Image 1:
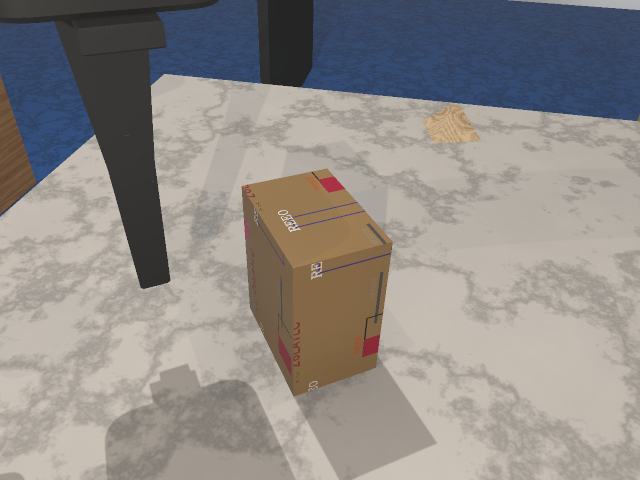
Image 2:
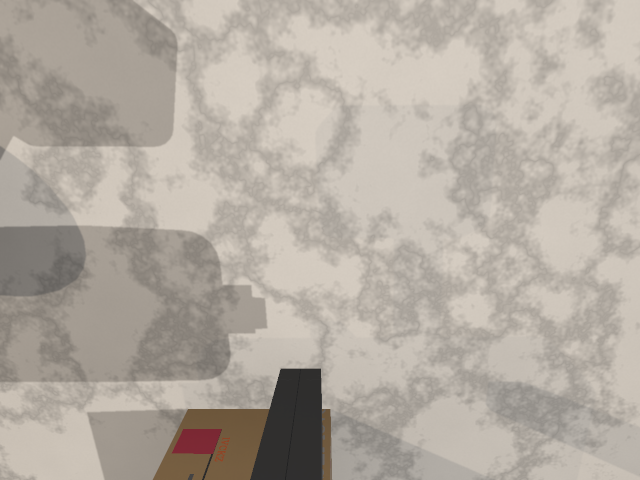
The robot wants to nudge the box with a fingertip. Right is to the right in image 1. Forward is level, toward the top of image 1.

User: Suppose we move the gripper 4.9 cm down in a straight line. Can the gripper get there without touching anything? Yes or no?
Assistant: No
